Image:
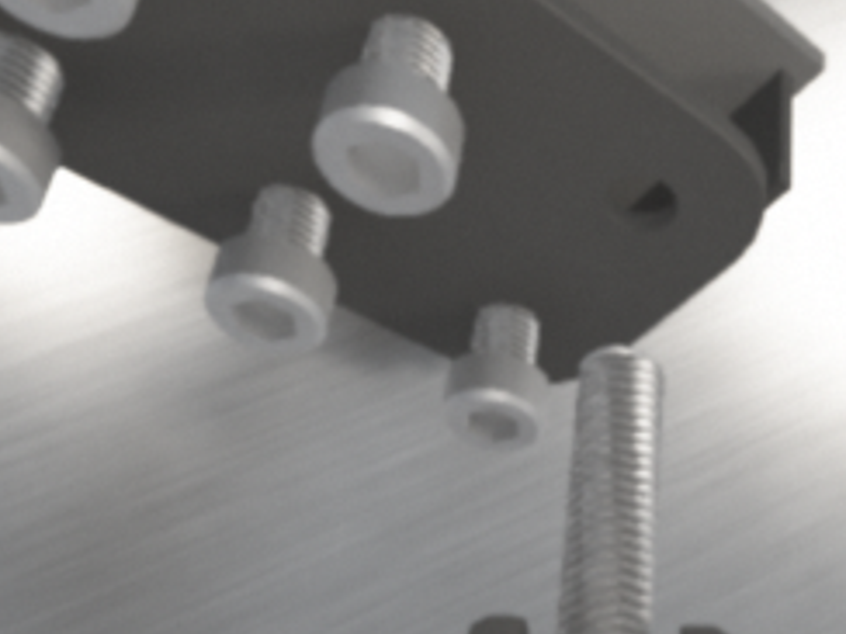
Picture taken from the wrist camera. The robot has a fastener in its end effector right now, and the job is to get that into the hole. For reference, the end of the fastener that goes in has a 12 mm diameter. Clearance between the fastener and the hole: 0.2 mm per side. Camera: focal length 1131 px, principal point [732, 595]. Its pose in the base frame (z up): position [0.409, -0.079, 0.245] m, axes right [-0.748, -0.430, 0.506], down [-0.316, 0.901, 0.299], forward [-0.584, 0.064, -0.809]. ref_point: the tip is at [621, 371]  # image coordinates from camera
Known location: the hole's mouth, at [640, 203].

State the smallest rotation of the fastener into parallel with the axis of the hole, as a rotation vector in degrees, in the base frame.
[0, 0, 0]

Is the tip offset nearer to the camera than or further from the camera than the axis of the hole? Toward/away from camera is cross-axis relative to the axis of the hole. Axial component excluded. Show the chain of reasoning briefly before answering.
Tip at [621, 371], hole at [640, 203]
Gap along the axis ≈ 43.4 mm
Pushed straight in, it lands at [640, 149]
Its miss has a component of 54.0 px nearer to the camera
Scale that way ≈ 4.81 px/mm
Offset = 54.0 / 4.81 = 11.2 mm
Final answer: Nearer

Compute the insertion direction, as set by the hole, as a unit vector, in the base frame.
[0.00, -0.79, -0.62]
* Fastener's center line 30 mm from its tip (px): [608, 561]
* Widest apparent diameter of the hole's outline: 75 px
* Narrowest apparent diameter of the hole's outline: 56 px
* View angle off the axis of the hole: 44°
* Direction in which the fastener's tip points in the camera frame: [0.01, -0.89, 0.45]
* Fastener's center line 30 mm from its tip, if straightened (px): [605, 561]
